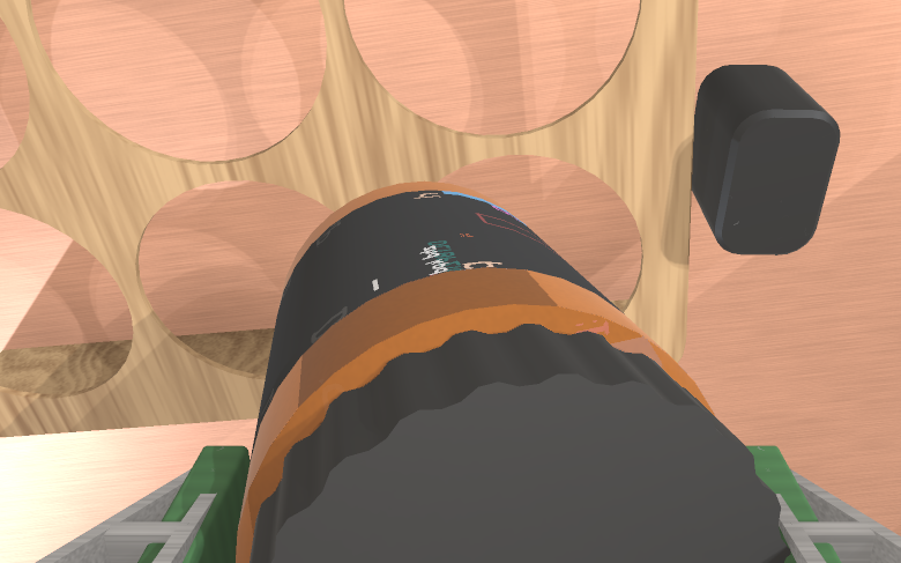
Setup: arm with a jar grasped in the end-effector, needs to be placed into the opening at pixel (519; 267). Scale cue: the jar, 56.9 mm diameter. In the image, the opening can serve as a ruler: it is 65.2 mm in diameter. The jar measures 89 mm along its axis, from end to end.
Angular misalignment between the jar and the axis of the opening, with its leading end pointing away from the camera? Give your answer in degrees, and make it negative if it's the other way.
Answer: 17
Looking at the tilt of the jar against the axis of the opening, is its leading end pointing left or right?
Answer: Left
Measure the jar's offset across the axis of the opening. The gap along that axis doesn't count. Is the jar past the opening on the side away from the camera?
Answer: No
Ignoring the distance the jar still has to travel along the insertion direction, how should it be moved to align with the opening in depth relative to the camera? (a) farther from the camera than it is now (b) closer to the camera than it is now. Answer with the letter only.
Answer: a
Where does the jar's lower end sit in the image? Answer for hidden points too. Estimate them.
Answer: (420, 313)
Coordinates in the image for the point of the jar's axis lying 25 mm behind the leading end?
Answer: (437, 362)
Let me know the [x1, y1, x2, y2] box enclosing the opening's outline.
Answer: [395, 154, 641, 362]
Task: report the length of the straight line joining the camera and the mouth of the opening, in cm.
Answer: 19.4 cm
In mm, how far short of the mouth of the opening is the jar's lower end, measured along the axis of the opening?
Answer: 37.9 mm
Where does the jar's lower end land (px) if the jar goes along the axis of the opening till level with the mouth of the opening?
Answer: (434, 222)
